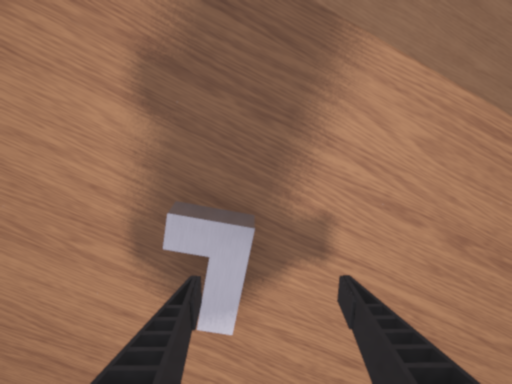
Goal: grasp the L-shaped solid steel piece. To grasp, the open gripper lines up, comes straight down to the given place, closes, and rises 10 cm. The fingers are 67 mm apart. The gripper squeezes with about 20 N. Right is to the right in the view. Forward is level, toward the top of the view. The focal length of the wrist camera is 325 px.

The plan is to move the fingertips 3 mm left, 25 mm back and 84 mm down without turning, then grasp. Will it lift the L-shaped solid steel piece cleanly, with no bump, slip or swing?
No.
